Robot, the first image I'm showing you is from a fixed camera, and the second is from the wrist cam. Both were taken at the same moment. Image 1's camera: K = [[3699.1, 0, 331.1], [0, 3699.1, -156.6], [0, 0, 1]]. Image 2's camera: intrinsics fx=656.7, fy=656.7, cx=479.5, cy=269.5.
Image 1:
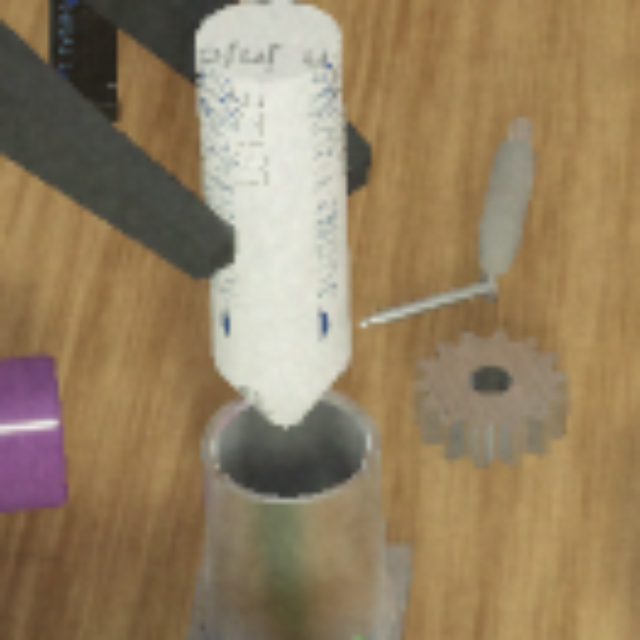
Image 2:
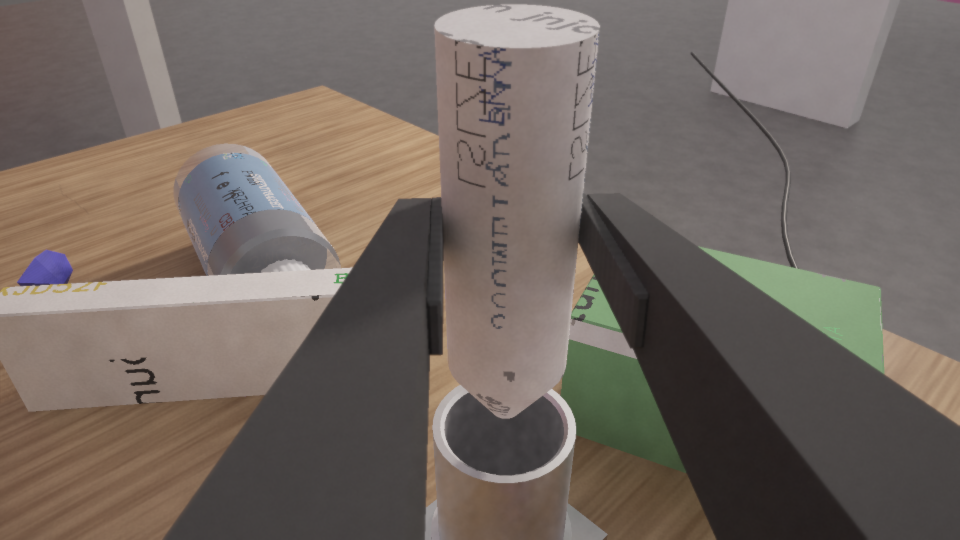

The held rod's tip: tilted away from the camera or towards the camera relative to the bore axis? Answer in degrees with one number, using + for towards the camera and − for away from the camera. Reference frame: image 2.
-0.5
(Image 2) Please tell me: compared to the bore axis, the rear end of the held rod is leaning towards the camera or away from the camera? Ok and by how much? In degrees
Towards, 0.5°
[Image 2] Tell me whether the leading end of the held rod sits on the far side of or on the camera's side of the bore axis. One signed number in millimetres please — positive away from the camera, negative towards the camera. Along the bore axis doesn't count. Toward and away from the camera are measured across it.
-1
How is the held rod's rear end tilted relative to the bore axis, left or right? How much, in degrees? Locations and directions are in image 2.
0.0°
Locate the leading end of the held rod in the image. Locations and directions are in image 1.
(285, 414)
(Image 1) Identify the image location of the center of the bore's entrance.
(290, 443)
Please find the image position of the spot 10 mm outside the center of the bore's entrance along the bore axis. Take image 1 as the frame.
(289, 399)
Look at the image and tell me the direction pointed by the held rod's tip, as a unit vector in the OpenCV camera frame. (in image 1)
[0.03, 0.85, 0.52]
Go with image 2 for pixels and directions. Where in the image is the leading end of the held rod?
(505, 407)
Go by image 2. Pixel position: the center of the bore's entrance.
(504, 423)
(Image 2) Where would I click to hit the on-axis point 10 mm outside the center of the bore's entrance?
(505, 390)
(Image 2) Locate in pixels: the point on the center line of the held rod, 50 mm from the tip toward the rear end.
(511, 201)
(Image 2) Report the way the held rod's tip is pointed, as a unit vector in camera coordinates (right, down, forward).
[0.00, 0.82, 0.57]
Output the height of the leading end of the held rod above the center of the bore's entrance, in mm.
6 mm
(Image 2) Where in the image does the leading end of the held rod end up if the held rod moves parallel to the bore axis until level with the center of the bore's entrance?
(504, 427)
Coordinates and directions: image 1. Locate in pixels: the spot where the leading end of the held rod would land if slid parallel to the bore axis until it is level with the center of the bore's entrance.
(286, 440)
